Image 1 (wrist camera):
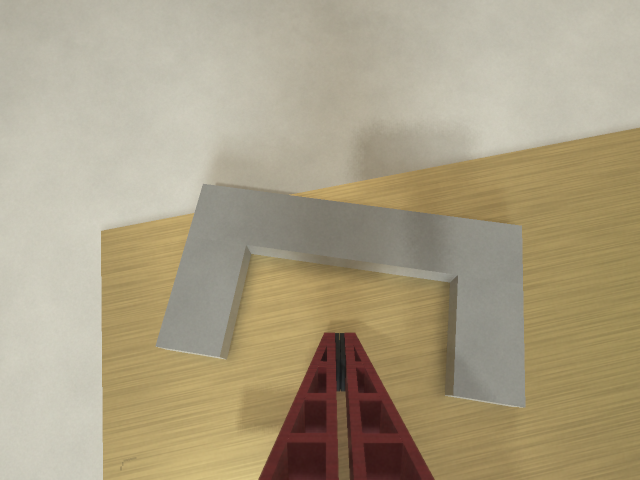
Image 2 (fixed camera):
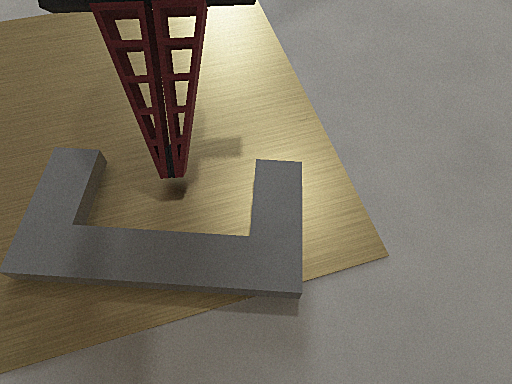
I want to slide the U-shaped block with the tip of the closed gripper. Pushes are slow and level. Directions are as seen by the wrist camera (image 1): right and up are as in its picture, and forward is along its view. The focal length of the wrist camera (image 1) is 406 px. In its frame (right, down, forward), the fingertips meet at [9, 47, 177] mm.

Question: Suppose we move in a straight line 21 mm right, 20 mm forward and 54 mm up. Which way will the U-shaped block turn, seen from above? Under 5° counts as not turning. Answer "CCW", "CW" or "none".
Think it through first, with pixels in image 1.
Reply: The push goes from [339, 347] to [380, 226].
In image 1, it goes mostly up.
The center of mass is at [348, 267].
The push's line passes right of the center of mass.
Pushing up, right of the center of mass, turns it counterclockwise.
Answer: CCW

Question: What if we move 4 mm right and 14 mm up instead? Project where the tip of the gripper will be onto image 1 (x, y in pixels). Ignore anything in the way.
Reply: [347, 315]

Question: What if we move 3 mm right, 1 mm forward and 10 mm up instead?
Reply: [347, 323]

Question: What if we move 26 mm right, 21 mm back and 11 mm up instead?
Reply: [409, 335]
